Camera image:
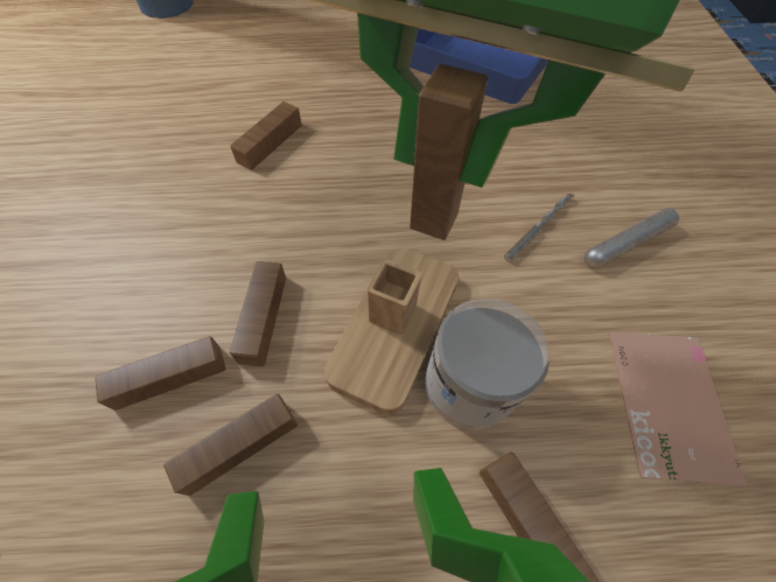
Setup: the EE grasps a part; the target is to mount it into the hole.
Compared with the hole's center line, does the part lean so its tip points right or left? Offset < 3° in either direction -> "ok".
ok
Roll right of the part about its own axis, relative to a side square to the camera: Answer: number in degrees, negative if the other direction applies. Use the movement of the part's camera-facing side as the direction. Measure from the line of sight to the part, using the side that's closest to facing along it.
-15
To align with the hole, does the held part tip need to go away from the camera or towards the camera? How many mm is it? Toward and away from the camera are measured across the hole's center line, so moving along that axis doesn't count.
6 mm towards
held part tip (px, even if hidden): [433, 222]
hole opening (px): [394, 281]
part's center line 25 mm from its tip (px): [439, 181]
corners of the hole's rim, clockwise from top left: [386, 263], [416, 274], [403, 300], [373, 288]
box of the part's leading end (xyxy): [411, 205, 455, 240]
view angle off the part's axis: 40°
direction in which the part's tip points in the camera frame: [0.03, 0.46, 0.89]
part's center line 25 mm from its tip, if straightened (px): [441, 180]
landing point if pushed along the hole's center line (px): [424, 275]
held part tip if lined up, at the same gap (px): [398, 229]
